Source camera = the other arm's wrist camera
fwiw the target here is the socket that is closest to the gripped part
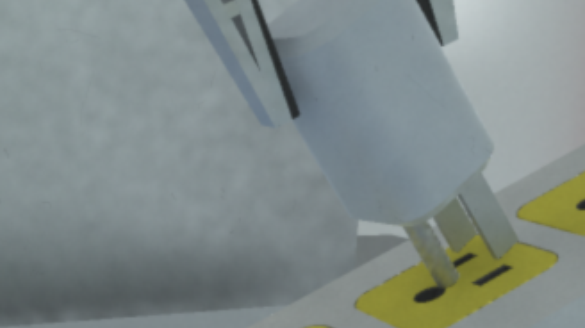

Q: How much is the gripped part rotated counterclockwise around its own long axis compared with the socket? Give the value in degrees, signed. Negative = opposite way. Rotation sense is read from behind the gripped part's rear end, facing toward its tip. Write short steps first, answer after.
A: Across its tip, its midline runs from (441, 289) to (495, 237)
Matched to the socket, that would run from (438, 288) to (499, 238)
So it's rolled about 7° counterclockwise
Final answer: +7

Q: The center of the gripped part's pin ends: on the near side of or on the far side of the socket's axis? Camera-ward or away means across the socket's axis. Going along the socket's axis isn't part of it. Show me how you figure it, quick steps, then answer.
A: Tip at (469, 263), socket at (453, 280)
Gap along the axis ≈ 1.6 mm
Pushed straight in, it lands at (471, 270)
Its miss has a component of 3.9 px to the far side
Scale that way ≈ 2.01 px/mm
Offset = 3.9 / 2.01 = 1.9 mm
Final answer: Far side

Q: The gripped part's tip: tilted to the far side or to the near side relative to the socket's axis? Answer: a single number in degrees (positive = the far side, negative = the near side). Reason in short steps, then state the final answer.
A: If it were straight, the gripped part would be seen about 67° from end-on
It's seen about 63° from end-on
Its rear end leans 67 - 63 = 4° to the near side, so its tip points to the far side
Final answer: +4

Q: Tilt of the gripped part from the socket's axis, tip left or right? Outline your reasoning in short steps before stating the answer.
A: Tip at (469, 263)
50 mm back along its center line: (347, 52)
If it were straight, that would be at (386, 27)
The difference has a component of 45.5 px left
At about 5.42 px/mm, that's 45.5 / 5.42 = 8.4 mm
Its rear end leans asin(8.4 / 50) = 10° that way, so its tip points right
Final answer: Right
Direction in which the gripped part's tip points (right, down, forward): [0.50, 0.80, 0.33]
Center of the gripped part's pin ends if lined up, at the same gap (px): (451, 273)
